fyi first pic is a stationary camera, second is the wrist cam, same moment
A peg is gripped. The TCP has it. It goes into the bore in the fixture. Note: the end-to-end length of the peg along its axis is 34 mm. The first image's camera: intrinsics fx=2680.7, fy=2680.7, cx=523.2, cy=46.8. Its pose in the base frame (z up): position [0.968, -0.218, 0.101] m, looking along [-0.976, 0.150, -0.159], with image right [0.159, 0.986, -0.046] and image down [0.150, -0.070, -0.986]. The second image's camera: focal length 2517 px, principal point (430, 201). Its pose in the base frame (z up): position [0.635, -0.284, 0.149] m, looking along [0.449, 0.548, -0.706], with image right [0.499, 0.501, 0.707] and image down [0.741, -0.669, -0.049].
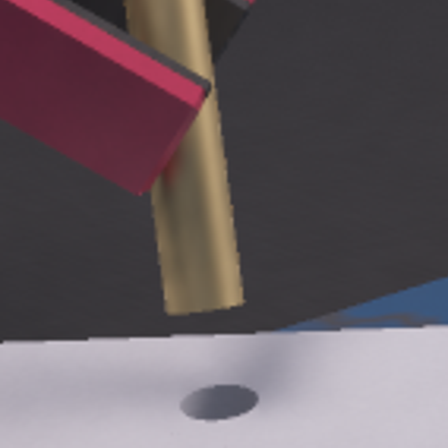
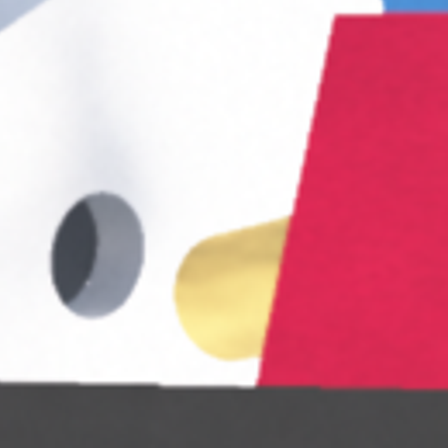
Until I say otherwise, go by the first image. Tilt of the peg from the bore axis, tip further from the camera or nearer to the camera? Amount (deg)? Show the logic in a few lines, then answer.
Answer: If it were straight, the peg would be seen about 66° from end-on
It's seen about 86° from end-on
Its back end leans 86 - 66 = 20° further from the camera, so its tip points nearer to the camera
=> 20° nearer
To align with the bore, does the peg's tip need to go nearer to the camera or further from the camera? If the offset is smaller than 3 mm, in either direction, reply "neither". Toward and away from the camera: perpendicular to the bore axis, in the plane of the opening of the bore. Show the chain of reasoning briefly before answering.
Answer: The first image: tip at (205, 308), bore at (219, 402)
The second image: tip at (229, 297), bore at (98, 256)
Let g be the gap along the axis, d the offset away from the first image's camera, and s the offset to the right in the first image
s ≈ -0.5 mm
In the first image it looks 9.6 mm out along the axis: 0.9 g + 0.44 d = 9.6
In the second image it looks 8.1 mm out along the axis: 0.69 g - 0.55 d + 0.48 s = 8.1
Solving: g = 11.2 mm, d = -1.1 mm
=> neither
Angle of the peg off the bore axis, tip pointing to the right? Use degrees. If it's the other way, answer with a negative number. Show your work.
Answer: Tip at (205, 308)
30 mm back along its center line: (166, 14)
If it were straight, that would be at (178, 28)
The difference has a component of 11.1 px to the left
At about 10.13 px/mm, that's 11.1 / 10.13 = 1.1 mm
Its back end leans asin(1.1 / 30) = 2° that way, so its tip points to the right
=> +2
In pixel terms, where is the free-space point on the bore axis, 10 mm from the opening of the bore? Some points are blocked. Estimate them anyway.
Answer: (210, 314)
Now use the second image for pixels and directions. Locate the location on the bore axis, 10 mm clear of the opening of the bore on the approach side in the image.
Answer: (211, 275)
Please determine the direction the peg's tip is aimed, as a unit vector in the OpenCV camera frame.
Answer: [-0.57, 0.14, 0.81]
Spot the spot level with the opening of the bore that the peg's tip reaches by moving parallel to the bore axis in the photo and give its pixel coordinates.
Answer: (102, 274)
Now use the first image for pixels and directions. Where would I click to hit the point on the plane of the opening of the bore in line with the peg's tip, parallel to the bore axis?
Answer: (215, 408)
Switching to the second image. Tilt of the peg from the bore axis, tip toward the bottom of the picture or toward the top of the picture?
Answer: down
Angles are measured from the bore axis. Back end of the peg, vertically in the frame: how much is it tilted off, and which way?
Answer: 11°, up
